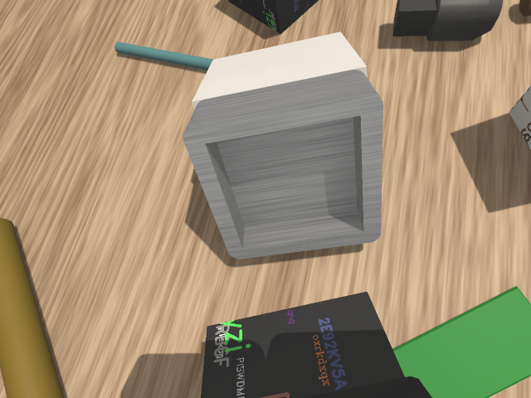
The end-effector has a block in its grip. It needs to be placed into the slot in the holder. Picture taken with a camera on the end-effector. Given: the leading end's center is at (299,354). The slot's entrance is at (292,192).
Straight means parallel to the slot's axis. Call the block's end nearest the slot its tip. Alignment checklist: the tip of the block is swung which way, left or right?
left
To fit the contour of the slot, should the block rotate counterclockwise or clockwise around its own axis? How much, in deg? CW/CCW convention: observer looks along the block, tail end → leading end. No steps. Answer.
1° clockwise
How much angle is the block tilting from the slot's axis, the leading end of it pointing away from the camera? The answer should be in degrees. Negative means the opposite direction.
5
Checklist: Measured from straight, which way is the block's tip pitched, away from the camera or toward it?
The tip is pitched 5° away from the camera.
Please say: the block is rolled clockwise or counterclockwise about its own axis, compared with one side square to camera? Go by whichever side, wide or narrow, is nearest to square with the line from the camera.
Counterclockwise
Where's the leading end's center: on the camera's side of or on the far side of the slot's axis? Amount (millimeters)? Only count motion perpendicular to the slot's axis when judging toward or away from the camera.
33 mm to the far side
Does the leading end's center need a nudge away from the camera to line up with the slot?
No
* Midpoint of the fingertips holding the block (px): (307,387)
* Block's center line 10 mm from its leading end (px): (306,390)
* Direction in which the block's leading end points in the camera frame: [-0.07, -0.54, 0.84]
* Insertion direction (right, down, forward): [0.02, -0.63, 0.78]
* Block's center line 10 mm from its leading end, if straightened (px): (302,392)
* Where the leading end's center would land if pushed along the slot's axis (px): (293,262)
